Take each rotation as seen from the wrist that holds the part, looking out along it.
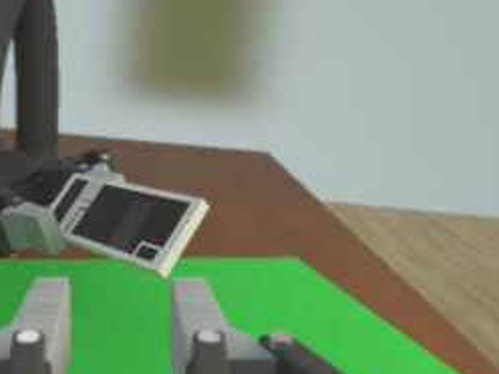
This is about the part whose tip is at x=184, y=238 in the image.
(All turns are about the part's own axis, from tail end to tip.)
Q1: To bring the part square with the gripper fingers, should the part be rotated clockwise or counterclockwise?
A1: counterclockwise
